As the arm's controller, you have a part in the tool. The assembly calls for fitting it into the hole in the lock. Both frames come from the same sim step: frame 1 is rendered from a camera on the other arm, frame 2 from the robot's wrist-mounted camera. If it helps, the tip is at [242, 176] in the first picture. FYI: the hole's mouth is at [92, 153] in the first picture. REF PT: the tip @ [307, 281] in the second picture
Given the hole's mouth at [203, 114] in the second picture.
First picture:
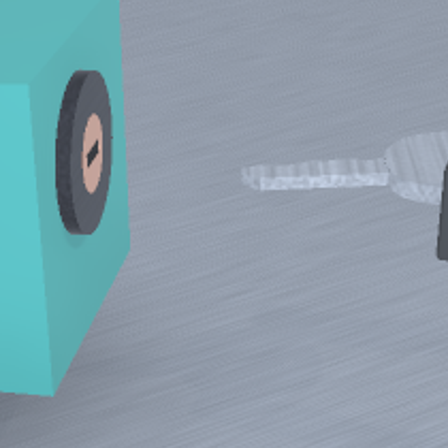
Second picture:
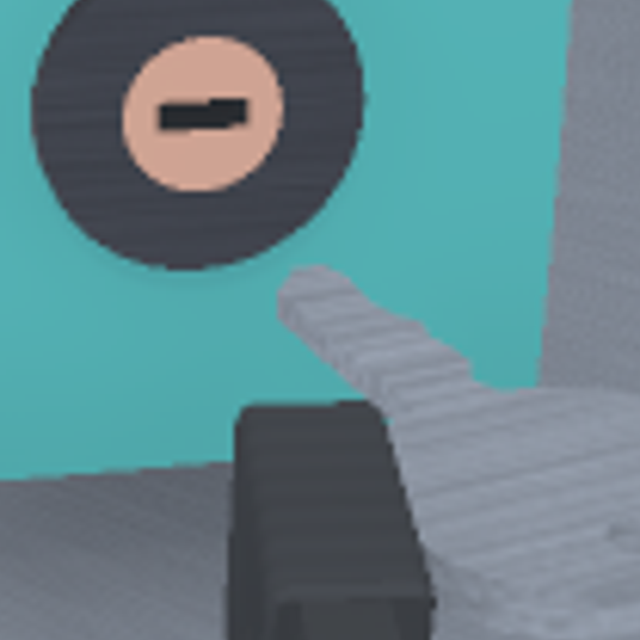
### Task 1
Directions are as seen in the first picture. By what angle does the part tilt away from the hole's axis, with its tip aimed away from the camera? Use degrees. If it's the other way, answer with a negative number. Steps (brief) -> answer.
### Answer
If it were straight, the part would be seen about 81° from end-on
It's seen about 90° from end-on
Its back end leans 90 - 81 = 9° farther from the camera, so its tip points closer to the camera
=> -9

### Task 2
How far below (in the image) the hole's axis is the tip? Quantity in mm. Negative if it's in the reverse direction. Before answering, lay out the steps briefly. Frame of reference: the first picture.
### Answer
Tip at [242, 176], hole at [92, 153]
Gap along the axis ≈ 25.6 mm
Pushed straight in, it lands at [96, 169]
Its miss has a component of 15.5 px down in the image
Scale that way ≈ 5.82 px/mm
Offset = 15.5 / 5.82 = 2.7 mm
=> 2.7

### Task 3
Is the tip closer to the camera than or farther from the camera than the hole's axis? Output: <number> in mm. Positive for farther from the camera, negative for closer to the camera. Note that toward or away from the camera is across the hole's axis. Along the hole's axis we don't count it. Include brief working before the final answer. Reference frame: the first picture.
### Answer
The first picture: tip at [242, 176], hole at [92, 153]
The second picture: tip at [307, 281], hole at [203, 114]
Let g be the gap along the axis, d the offset away from the first picture's camera, and s the offset downward in the first picture
s ≈ 2.7 mm
In the first picture it looks 25.5 mm out along the axis: 0.97 g + 0.25 d = 25.5
In the second picture it looks 14.3 mm out along the axis: 0.41 g + 0.76 d + 0.51 s = 14.3
Solving: g = 25.4 mm, d = 3.3 mm
=> 3.3
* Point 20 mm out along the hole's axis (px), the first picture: [207, 158]
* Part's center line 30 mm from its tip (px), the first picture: [421, 168]
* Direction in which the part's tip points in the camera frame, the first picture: [-0.99, 0.03, 0.11]
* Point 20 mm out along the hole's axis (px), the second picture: [265, 207]
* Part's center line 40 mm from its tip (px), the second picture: [606, 535]
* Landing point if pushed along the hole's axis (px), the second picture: [223, 154]
